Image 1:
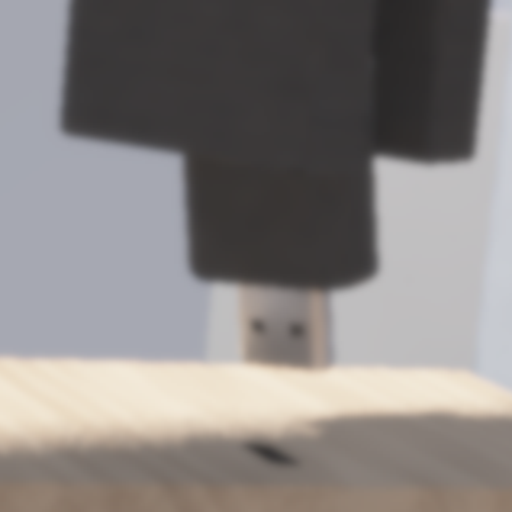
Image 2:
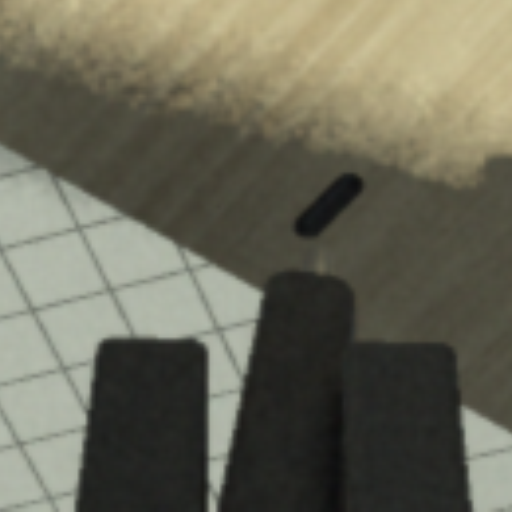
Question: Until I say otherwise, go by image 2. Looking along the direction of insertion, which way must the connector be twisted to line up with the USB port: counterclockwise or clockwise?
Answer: clockwise
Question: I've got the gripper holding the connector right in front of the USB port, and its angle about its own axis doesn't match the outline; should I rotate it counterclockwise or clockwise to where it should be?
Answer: Rotate it 36° clockwise.
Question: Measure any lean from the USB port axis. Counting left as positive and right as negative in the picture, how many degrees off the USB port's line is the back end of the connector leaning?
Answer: 7°
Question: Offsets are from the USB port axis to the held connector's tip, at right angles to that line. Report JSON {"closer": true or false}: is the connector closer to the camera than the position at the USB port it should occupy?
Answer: {"closer": false}
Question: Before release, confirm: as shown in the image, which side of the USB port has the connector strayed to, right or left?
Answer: Left
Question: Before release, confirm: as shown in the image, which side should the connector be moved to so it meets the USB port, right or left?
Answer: Right
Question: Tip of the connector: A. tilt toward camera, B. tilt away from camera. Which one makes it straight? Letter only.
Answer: A
